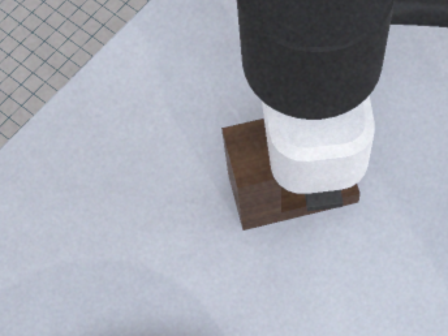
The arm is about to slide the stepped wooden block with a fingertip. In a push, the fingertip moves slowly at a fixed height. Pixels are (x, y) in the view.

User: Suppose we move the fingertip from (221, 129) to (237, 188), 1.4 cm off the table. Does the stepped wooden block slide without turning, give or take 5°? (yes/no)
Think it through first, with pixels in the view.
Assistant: In the view, it goes mostly down.
The center of mass is at (271, 177). Projected to the push's height, it's at (272, 185).
The push's line passes left of the center of mass.
Pushing down, left of the center of mass, turns it counterclockwise.
Answer: no
